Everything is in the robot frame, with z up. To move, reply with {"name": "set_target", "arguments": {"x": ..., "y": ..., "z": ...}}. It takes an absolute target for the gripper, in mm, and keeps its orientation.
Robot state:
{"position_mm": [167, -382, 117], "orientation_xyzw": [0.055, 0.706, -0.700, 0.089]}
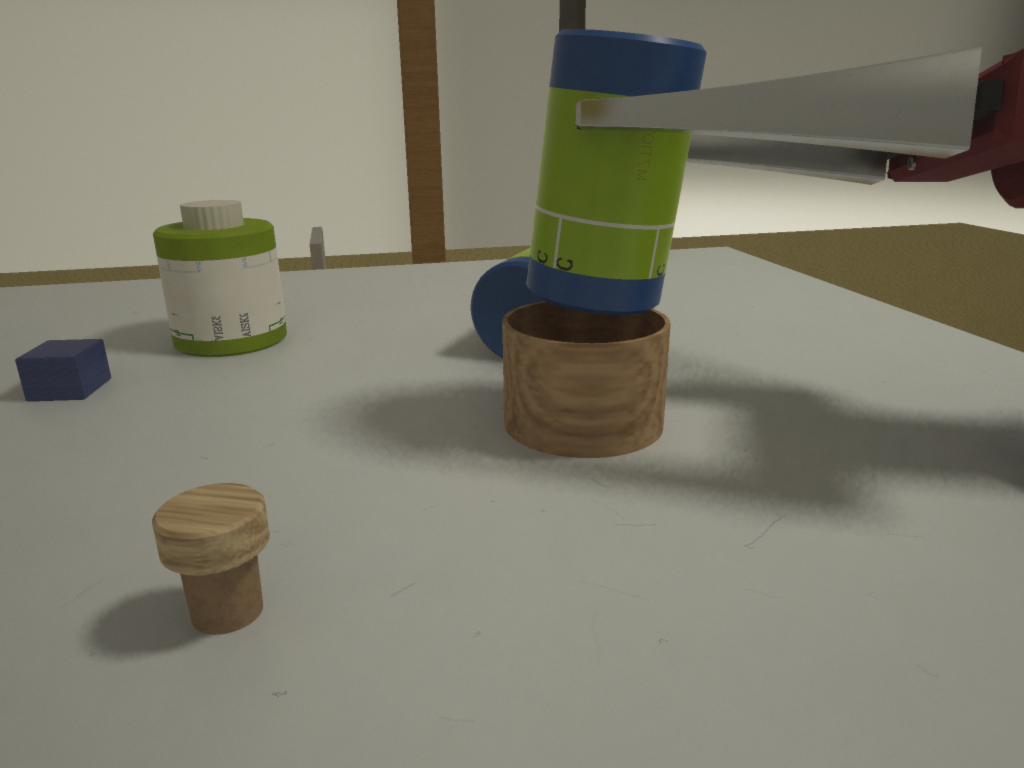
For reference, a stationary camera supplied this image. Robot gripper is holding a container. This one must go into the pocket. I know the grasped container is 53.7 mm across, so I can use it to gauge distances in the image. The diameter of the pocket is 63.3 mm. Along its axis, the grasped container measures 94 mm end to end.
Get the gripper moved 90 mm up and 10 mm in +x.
{"name": "set_target", "arguments": {"x": 177, "y": -382, "z": 207}}
